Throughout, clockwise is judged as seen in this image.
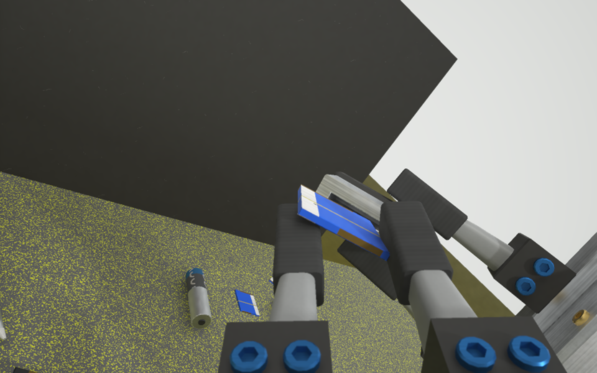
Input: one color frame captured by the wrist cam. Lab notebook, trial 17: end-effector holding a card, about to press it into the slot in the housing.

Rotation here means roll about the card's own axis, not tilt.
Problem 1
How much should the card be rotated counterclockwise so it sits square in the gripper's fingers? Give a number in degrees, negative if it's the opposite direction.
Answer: 30
